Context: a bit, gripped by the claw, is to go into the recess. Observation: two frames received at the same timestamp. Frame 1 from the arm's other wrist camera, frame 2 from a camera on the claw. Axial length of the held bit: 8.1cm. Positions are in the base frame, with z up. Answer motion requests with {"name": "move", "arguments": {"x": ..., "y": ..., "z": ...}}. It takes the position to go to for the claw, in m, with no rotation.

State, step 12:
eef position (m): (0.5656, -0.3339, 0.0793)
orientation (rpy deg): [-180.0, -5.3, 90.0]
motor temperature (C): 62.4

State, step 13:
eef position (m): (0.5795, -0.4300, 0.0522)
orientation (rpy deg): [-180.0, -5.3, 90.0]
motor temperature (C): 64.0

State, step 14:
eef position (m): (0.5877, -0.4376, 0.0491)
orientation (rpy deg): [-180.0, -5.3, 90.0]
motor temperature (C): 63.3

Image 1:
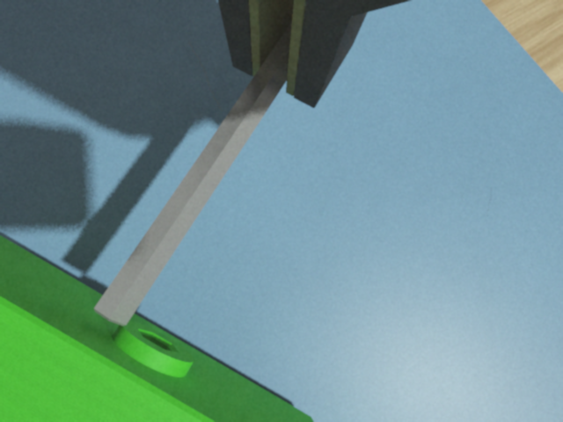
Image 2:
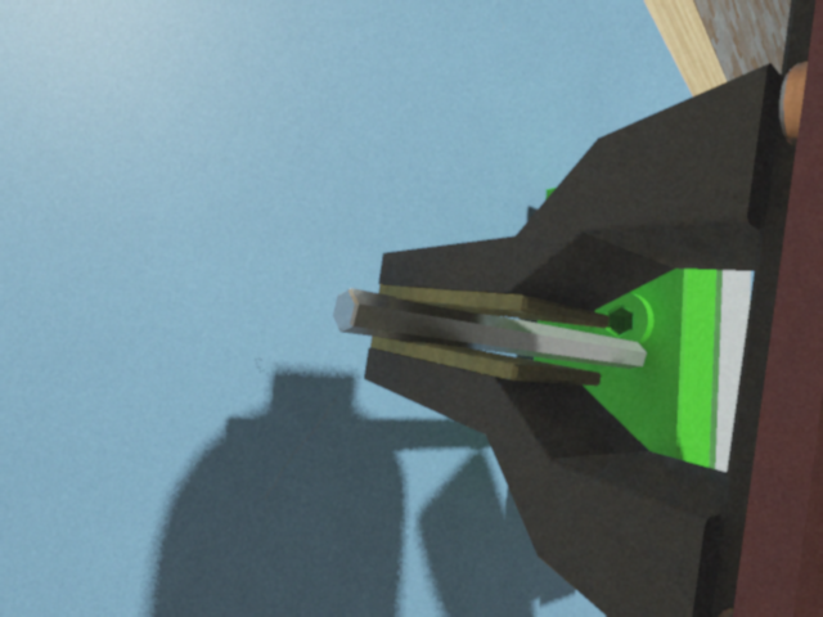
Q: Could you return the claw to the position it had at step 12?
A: {"name": "move", "arguments": {"x": 0.5656, "y": -0.3339, "z": 0.0793}}

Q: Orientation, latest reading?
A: [-180.0, -5.3, 90.0]
